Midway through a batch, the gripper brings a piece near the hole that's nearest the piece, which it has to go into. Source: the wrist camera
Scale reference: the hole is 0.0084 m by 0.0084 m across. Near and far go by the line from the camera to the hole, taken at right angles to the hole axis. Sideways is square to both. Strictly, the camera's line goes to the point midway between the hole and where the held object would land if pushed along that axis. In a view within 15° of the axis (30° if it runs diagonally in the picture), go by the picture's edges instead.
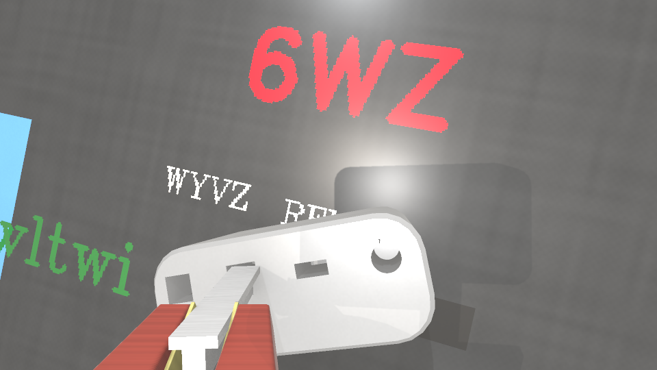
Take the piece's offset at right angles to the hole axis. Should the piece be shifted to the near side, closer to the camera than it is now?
No
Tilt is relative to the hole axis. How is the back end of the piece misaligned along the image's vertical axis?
Tilted down
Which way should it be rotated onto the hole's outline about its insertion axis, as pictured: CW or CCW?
CCW
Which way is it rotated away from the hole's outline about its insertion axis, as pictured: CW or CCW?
CW
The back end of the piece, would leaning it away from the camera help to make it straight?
Yes
